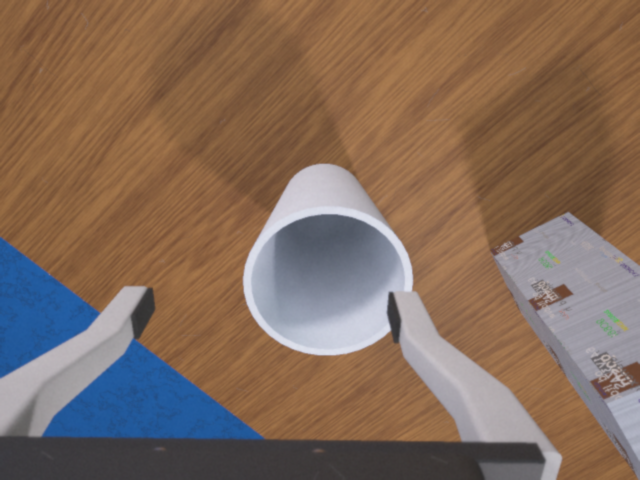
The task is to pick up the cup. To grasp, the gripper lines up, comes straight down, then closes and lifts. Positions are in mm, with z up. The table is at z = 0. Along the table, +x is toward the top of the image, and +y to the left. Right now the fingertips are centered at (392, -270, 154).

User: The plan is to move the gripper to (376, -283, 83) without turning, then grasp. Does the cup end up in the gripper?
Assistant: No

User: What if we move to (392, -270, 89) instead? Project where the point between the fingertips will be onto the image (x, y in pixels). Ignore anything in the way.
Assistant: (281, 233)

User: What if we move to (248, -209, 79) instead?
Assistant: (192, 438)

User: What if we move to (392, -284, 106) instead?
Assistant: (309, 247)

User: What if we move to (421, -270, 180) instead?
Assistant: (261, 263)

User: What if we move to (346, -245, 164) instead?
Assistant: (210, 416)

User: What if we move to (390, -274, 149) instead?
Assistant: (282, 299)

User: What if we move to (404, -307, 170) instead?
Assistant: (374, 293)

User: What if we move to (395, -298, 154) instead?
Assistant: (344, 292)
